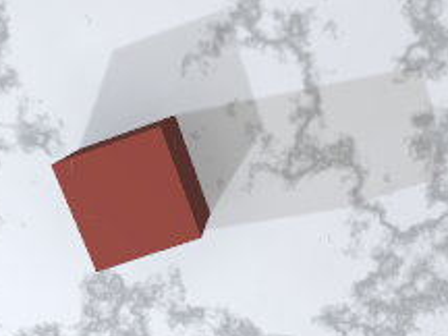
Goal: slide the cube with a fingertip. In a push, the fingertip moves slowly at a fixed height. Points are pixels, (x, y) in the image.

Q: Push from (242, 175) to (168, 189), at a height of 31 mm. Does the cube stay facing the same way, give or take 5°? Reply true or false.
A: true
